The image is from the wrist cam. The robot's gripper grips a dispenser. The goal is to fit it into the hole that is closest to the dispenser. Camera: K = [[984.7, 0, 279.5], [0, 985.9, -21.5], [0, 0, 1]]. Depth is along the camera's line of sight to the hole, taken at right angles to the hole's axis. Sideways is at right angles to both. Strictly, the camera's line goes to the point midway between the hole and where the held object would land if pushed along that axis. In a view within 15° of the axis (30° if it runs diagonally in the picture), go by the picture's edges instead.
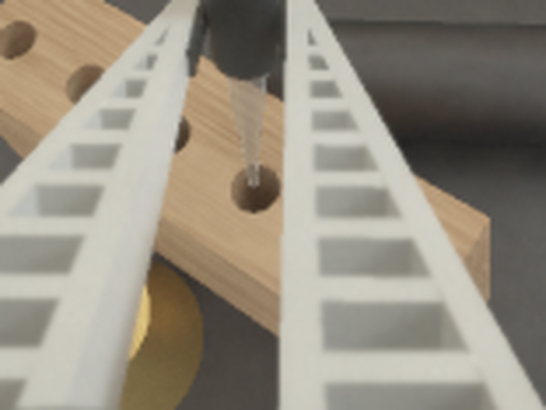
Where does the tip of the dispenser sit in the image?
(252, 184)
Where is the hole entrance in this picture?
(255, 188)
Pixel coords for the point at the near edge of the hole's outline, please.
(265, 210)
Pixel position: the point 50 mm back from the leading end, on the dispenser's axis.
(244, 40)
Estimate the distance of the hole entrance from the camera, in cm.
22.8 cm
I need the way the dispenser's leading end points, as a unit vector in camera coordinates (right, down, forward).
[0.01, 0.65, 0.76]
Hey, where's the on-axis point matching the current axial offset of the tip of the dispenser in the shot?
(241, 158)
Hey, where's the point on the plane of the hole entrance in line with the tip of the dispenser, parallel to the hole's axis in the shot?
(266, 213)
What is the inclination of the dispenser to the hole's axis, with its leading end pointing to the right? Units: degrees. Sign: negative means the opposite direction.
-11
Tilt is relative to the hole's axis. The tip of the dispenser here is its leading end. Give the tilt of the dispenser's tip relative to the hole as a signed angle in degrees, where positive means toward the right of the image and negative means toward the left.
-11°
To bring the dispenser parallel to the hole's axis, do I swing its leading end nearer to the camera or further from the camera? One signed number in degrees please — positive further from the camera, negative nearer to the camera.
1
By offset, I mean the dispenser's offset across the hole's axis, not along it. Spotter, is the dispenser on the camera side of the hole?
Yes
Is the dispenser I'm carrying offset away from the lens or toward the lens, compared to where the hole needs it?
It's offset toward the lens.
